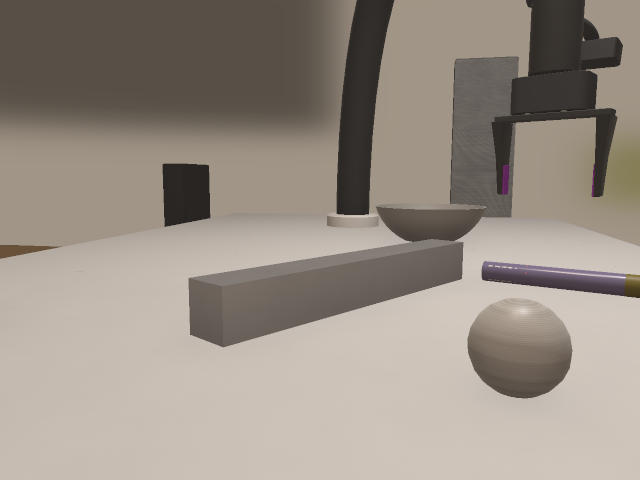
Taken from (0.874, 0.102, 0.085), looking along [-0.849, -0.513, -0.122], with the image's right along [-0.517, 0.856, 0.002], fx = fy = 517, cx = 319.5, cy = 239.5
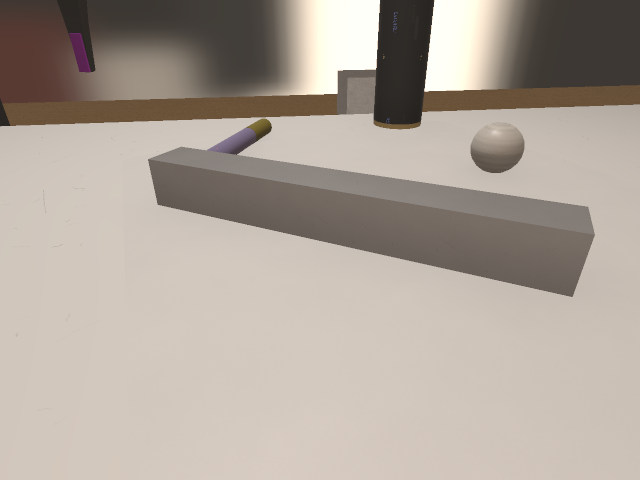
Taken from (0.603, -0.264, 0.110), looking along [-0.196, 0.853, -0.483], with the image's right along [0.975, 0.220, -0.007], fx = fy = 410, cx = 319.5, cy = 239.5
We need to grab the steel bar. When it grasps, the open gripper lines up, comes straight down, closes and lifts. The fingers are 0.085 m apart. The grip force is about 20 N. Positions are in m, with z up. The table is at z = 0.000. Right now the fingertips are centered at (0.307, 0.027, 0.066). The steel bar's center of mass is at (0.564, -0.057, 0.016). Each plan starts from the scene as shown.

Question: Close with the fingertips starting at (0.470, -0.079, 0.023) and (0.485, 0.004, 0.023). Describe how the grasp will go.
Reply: It swings in the fingers, since they grip too far from its center of mass.

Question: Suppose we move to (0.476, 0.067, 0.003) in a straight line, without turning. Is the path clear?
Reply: No
